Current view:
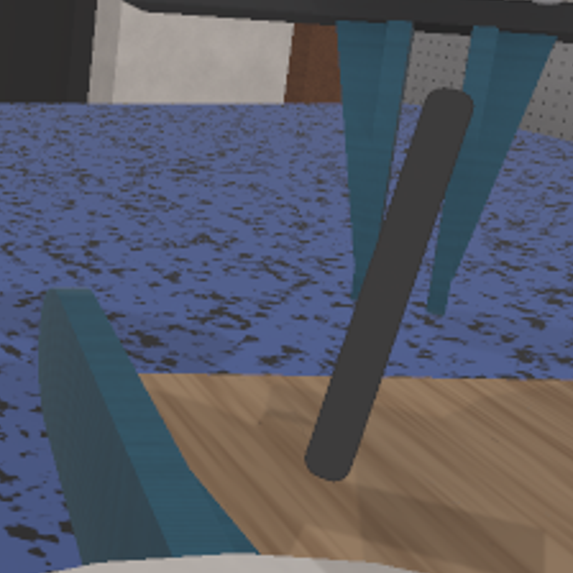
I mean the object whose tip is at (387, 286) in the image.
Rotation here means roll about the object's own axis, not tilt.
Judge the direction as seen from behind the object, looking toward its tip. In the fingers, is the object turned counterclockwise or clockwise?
Counterclockwise
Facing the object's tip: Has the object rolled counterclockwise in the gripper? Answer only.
No
